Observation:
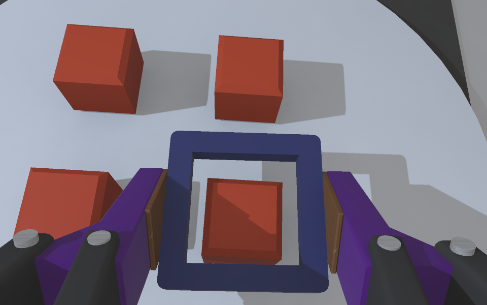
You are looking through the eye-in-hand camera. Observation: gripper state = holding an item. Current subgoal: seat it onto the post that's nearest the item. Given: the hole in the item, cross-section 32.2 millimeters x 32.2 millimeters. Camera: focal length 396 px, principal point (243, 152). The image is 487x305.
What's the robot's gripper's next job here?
It's lined up and straight, so slide it straight on.
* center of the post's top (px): (243, 215)
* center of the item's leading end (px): (244, 210)
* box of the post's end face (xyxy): [208, 182, 277, 251]
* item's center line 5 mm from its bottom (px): (244, 206)
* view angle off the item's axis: 13°

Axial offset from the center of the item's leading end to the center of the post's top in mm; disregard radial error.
Hard to tell when looking along the axis: about 0 to 4 mm. A look from the side would help.
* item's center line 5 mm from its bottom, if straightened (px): (245, 206)
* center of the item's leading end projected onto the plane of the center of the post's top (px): (243, 211)
